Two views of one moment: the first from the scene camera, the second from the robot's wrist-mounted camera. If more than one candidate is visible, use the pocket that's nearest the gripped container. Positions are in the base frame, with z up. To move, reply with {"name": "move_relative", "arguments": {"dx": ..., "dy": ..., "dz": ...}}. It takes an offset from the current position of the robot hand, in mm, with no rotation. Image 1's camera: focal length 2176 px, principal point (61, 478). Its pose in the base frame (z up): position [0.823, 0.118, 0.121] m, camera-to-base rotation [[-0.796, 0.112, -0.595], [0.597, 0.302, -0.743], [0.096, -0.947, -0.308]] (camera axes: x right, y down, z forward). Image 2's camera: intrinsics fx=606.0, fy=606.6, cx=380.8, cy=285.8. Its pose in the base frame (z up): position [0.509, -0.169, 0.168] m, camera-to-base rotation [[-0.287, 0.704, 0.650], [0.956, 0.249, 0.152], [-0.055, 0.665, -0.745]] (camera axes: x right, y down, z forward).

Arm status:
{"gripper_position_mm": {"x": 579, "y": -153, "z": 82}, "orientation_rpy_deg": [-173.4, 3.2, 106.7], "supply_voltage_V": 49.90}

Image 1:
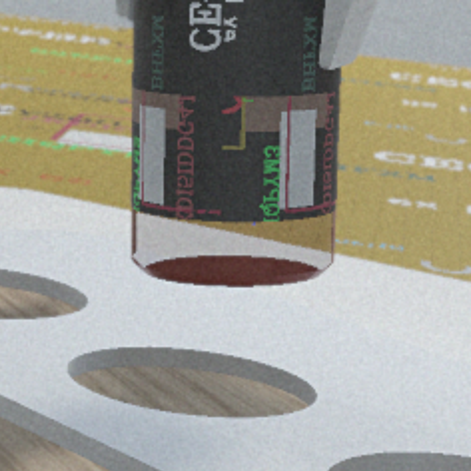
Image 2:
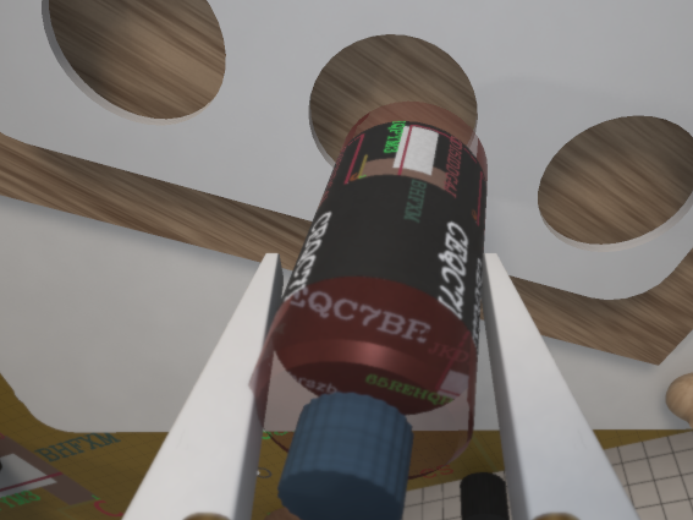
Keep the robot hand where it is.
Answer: {"name": "move_relative", "arguments": {"dx": 0, "dy": 0, "dz": 0}}

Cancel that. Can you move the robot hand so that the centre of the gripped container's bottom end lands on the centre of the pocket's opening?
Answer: {"name": "move_relative", "arguments": {"dx": 1, "dy": -6, "dz": -21}}
